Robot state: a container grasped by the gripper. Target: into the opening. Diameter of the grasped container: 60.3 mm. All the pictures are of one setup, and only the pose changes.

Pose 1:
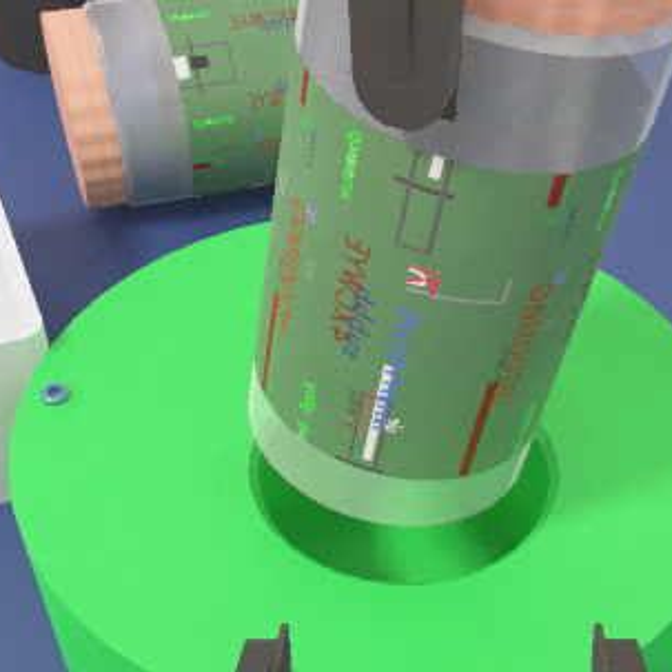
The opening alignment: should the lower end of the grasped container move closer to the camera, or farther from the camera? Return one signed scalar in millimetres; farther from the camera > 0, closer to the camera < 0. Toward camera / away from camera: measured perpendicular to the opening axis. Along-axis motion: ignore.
1.4
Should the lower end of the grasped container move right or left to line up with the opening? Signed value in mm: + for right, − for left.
3.9

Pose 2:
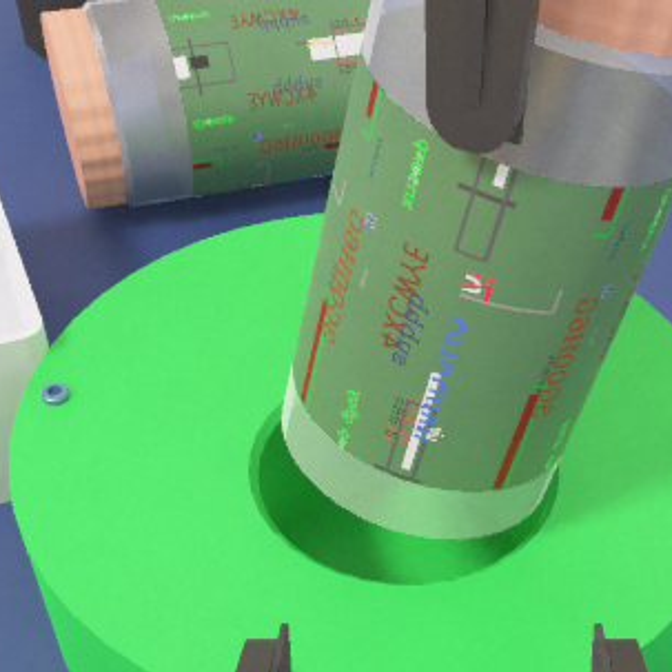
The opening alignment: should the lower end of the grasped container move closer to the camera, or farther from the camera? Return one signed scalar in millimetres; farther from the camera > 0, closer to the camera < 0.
0.7
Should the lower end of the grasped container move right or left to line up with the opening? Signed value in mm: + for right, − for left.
-2.3

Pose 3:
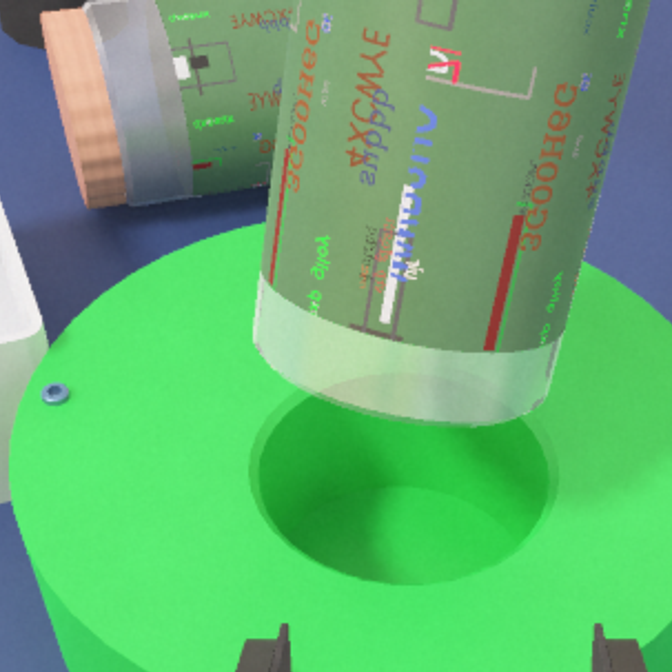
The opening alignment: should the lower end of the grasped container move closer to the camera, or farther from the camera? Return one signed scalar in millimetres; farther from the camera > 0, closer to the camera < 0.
3.9
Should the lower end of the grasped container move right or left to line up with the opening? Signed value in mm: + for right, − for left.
1.4

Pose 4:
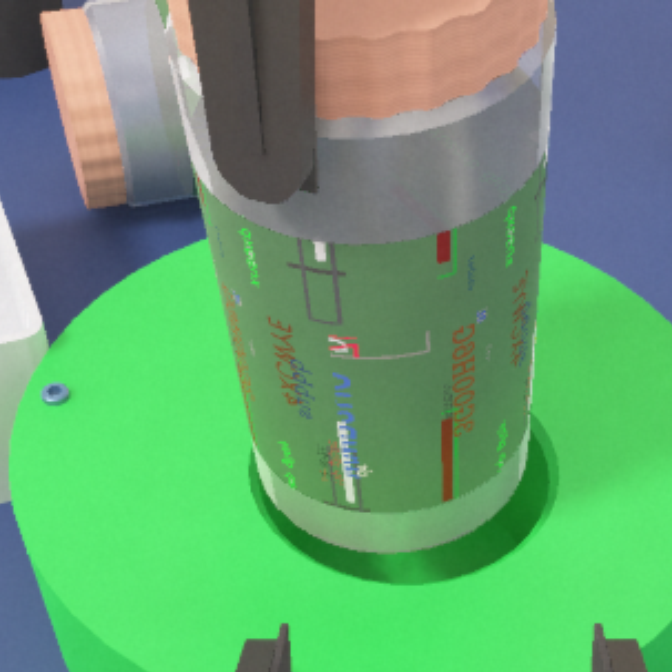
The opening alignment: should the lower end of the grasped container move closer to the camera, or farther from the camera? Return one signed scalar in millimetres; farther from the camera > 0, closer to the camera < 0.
-1.8
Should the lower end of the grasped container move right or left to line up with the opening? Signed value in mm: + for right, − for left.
2.8

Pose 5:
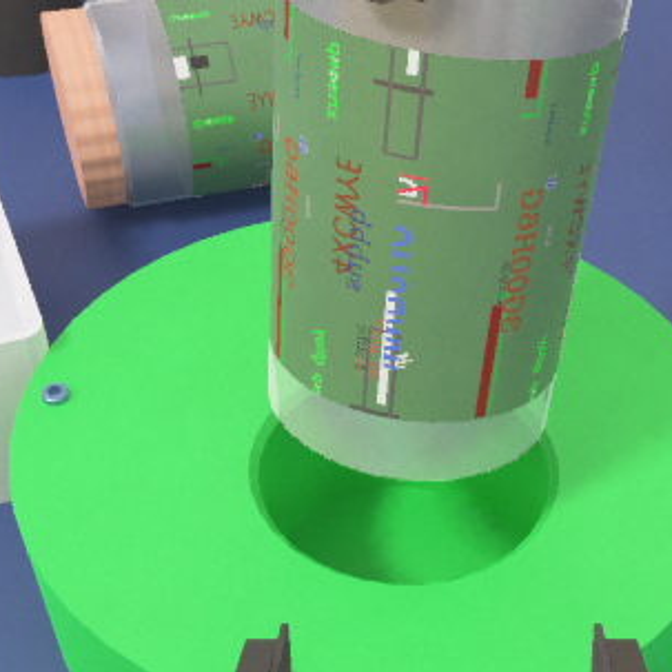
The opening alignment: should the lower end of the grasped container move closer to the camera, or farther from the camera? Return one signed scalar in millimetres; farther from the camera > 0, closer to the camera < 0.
-3.8
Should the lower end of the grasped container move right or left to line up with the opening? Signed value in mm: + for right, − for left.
-0.3

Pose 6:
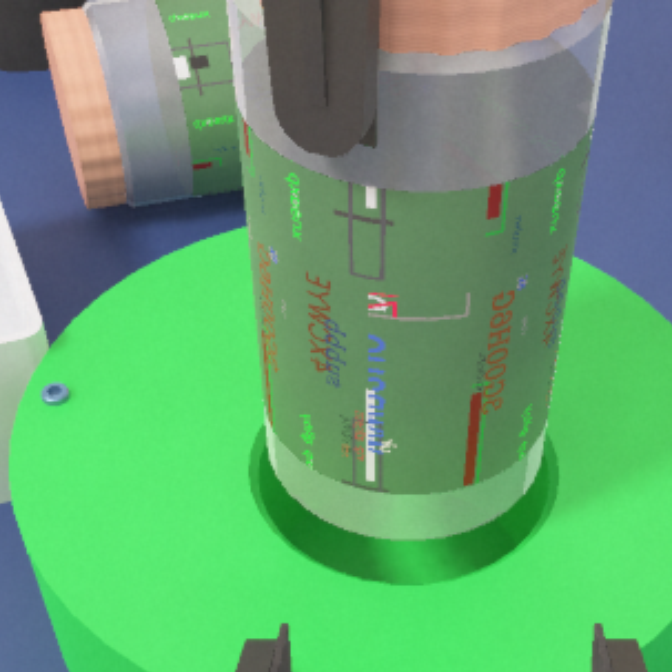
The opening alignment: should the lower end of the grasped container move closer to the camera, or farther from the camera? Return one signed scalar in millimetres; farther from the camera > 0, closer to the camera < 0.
0.0
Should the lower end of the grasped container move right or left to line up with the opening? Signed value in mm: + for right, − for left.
0.0

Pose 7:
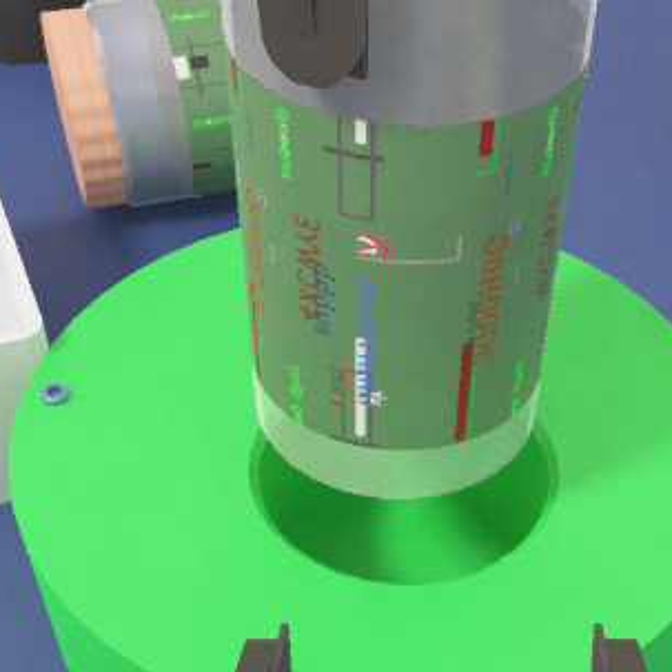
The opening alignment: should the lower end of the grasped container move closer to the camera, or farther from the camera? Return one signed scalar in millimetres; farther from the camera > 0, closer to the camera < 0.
-4.0
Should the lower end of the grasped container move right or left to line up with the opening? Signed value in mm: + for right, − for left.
2.3

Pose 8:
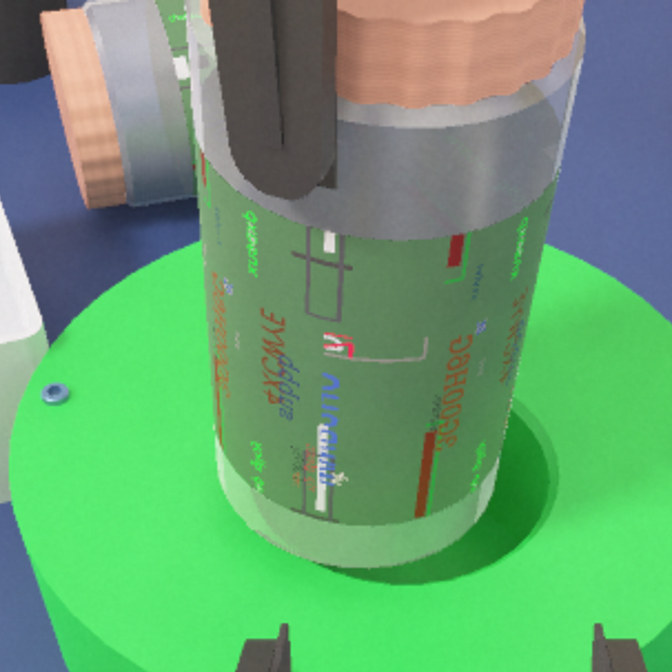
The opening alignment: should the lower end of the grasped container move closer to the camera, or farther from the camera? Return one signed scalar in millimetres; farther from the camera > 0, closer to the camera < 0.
5.6
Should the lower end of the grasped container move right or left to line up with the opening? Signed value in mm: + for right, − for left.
10.5
